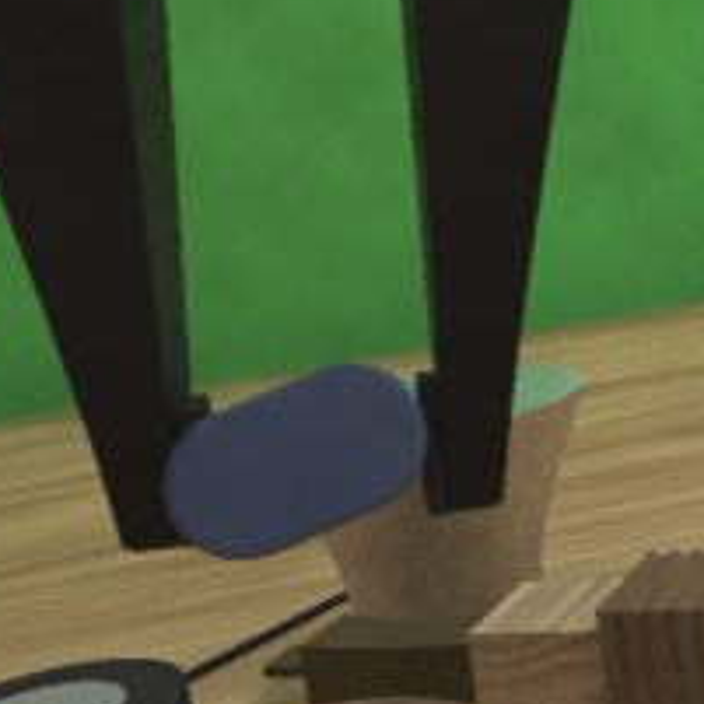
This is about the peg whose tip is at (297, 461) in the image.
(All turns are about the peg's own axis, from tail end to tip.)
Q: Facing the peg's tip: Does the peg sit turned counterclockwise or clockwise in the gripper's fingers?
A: counterclockwise
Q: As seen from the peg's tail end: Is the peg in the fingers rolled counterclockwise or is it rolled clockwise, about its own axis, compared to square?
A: clockwise
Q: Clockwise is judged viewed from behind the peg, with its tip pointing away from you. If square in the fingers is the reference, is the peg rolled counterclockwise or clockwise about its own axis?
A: clockwise
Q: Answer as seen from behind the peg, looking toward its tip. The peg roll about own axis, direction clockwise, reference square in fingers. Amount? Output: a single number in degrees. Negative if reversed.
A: 17
